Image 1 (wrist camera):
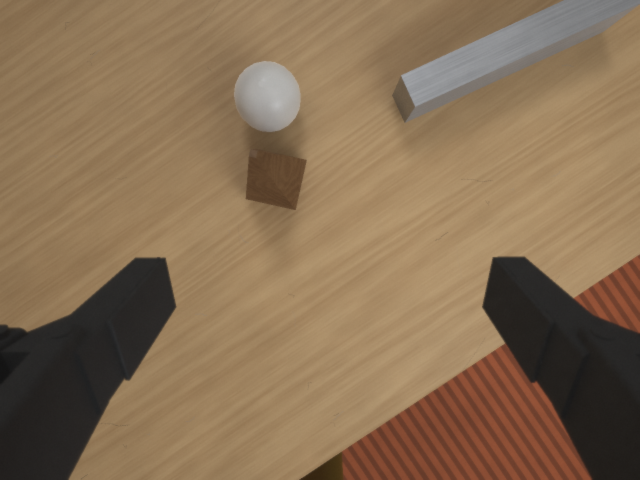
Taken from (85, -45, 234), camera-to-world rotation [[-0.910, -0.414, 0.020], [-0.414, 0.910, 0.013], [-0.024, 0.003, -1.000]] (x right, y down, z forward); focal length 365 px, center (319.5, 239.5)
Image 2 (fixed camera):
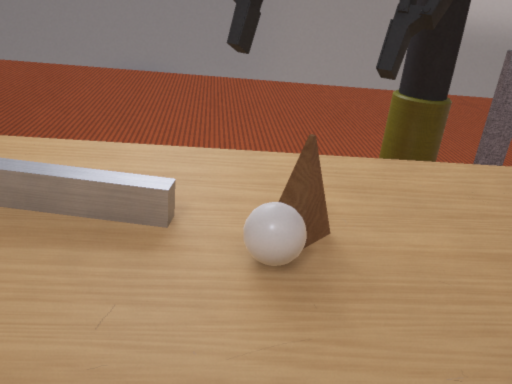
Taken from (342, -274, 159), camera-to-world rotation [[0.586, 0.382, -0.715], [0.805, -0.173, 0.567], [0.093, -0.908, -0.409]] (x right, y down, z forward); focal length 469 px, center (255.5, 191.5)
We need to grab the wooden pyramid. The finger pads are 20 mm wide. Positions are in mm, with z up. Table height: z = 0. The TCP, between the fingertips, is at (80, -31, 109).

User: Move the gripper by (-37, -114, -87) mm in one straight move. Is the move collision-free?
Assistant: Yes

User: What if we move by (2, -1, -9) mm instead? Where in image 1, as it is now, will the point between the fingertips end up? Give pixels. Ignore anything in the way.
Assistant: (324, 274)

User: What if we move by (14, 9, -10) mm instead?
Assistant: (284, 286)
